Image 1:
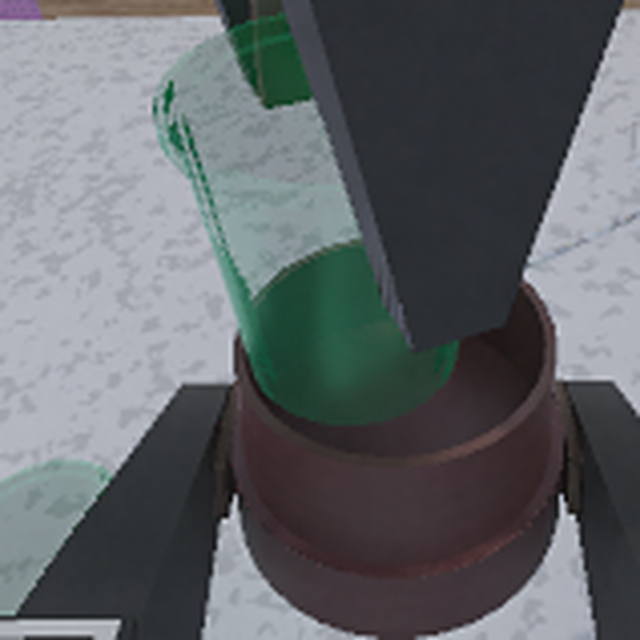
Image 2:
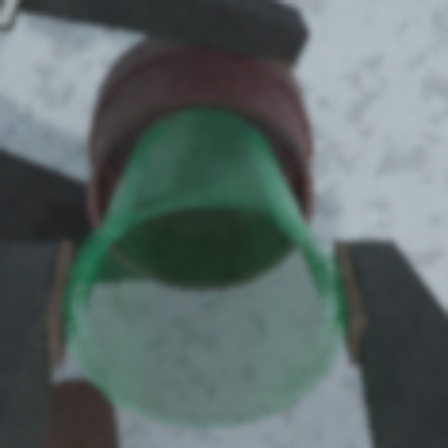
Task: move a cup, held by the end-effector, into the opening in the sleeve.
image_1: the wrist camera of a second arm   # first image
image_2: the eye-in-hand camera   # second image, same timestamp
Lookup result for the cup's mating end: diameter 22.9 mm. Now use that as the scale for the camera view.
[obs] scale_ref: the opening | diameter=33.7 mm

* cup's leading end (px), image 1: [354, 344]
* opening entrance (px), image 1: [395, 334]
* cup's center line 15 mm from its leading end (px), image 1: [348, 234]
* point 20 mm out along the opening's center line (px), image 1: [391, 186]
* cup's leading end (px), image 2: [202, 173]
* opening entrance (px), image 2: [200, 198]
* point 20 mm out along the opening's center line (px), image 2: [202, 282]
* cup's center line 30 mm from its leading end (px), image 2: [204, 304]
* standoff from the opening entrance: 0.2 mm
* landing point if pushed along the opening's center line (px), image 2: [202, 172]
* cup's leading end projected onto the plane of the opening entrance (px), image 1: [354, 345]
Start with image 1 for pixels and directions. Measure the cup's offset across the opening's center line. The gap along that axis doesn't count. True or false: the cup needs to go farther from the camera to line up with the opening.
True
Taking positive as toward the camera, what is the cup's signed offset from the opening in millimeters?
+1.4 mm
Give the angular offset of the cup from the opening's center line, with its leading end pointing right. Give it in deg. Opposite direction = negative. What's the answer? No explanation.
0
